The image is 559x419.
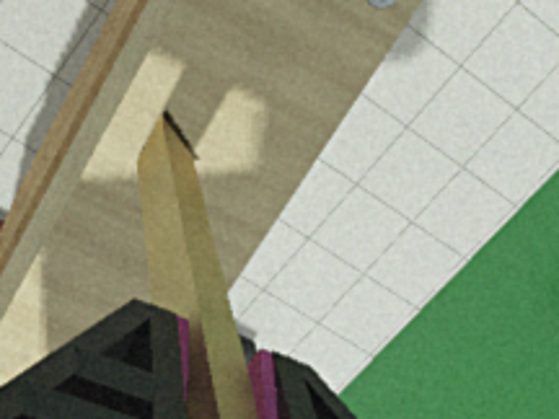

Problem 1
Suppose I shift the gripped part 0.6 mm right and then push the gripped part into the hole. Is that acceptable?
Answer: No. Tilt the gripped part's tail end 4° left, pivoting on its leading end. Turn it 3° clockwise, as seen from its tail end. Then make that move, and guide it straight in.
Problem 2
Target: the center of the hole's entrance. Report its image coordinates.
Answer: (167, 143)
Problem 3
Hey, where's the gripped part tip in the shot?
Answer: (163, 143)
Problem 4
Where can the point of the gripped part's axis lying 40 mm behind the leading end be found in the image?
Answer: (200, 342)
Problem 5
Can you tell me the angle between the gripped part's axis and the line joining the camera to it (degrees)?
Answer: 26°
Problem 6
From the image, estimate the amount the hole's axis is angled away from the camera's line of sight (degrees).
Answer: 24°
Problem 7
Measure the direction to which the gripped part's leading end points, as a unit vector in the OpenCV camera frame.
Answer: [-0.13, -0.42, 0.90]
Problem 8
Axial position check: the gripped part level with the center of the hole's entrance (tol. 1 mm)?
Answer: yes
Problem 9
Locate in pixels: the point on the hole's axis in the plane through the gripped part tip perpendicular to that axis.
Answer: (167, 145)
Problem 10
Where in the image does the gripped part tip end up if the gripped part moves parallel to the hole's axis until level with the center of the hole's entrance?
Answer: (163, 142)
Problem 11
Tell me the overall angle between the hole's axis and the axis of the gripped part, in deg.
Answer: 5°
